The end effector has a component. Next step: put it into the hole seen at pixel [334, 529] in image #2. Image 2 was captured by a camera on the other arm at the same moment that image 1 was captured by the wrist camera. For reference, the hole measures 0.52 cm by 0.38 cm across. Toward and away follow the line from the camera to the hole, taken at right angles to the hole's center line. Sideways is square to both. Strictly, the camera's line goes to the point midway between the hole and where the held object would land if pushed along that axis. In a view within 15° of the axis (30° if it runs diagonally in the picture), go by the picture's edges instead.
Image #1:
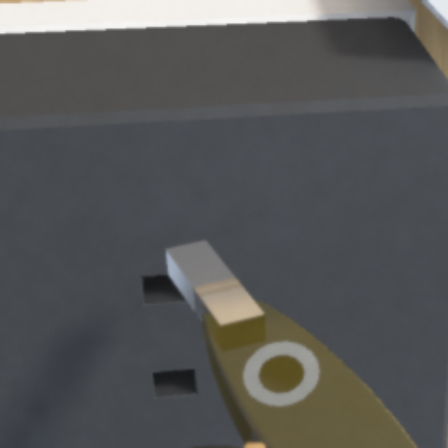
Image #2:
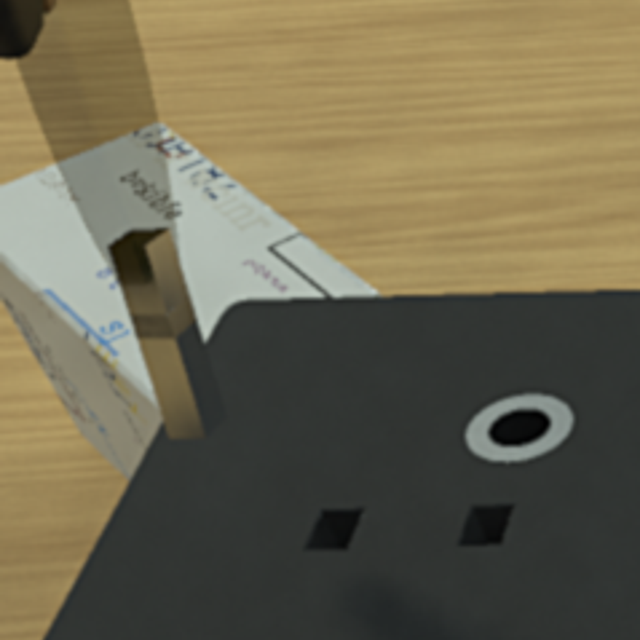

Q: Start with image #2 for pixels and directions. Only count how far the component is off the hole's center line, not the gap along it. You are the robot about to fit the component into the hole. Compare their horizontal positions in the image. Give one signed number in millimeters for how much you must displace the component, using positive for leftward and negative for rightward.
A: -6 mm
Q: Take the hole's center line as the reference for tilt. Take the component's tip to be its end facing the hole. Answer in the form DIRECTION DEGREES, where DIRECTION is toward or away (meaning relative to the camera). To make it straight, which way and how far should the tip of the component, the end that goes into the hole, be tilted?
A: away 13.0
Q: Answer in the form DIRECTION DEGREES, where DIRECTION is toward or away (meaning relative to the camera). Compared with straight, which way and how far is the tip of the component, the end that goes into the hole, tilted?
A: toward 13.0
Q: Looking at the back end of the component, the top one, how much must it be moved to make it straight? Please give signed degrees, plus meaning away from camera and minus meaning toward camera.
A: -13.0°
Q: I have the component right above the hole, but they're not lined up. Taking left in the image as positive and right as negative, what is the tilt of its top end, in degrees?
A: -9.4°
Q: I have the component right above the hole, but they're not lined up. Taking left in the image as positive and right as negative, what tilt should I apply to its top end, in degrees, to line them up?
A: 9.4°
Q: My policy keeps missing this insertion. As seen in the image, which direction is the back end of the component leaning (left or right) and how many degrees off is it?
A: Right, 9.4 degrees
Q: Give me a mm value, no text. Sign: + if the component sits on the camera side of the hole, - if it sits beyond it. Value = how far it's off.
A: -7
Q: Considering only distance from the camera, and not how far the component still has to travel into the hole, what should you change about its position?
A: Move it closer to the camera
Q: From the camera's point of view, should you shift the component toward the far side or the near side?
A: The near side
